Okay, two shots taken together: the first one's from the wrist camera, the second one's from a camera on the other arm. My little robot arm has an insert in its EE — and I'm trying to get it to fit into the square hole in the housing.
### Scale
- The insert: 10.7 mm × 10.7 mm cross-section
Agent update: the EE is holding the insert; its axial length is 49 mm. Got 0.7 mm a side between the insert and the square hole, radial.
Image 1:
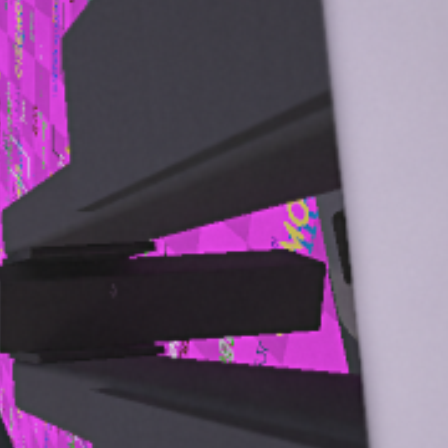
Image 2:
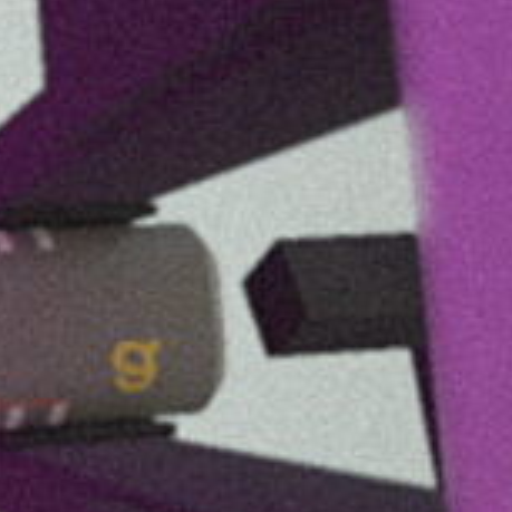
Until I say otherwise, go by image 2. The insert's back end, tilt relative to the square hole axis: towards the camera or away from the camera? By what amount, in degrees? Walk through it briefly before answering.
Tip at (272, 299)
10 mm back along its center line: (351, 294)
If it were straight, that would be at (351, 294)
The difference has a component of 0.0 px towards the camera
At about 5.25 px/mm, that's 0.0 / 5.25 = 0.0 mm
Its back end leans asin(0.0 / 10) = 0° that way
Final answer: 0 degrees
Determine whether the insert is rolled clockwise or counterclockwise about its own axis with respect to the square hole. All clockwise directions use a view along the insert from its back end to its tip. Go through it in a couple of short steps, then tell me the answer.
Across its tip, its midline runs from (258, 259) to (287, 340)
Matched to the square hole, that would run from (268, 253) to (276, 345)
So it's rolled about 26° clockwise
Final answer: Clockwise
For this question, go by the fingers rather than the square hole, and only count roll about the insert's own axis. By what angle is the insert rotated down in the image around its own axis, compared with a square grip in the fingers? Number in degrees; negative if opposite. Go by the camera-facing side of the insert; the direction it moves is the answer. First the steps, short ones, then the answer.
Across its tip, its midline runs from (258, 259) to (287, 340)
Square in the fingers, that would run from (264, 254) to (280, 344)
So it's rolled about 18° up in the image
Final answer: -18
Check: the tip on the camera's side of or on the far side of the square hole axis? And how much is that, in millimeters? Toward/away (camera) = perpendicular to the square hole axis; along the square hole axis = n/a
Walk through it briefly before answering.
Image 2: tip at (272, 299), square hole at (167, 325)
Image 1: tip at (301, 288), square hole at (362, 241)
Let g be the gap along the axis, d the offset away from image 2's camera, and s the offset downward in image 2
s ≈ -2.3 mm
In image 2 it looks 11.9 mm out along the axis: 0.91 g - 0.42 d = 11.9
In image 1 it looks 6.8 mm across the axis (down is positive): -0.98 d - 0.22 s = 6.8
Solving: g = 10.1 mm, d = -6.4 mm
Final answer: Camera's side, 6.4 mm
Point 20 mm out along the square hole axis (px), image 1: (242, 247)
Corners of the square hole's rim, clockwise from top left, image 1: (330, 214), (380, 191), (398, 270), (345, 286)
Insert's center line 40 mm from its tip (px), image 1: (51, 304)
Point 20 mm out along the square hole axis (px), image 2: (320, 315)
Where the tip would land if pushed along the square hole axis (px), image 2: (191, 304)
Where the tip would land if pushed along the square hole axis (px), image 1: (361, 284)
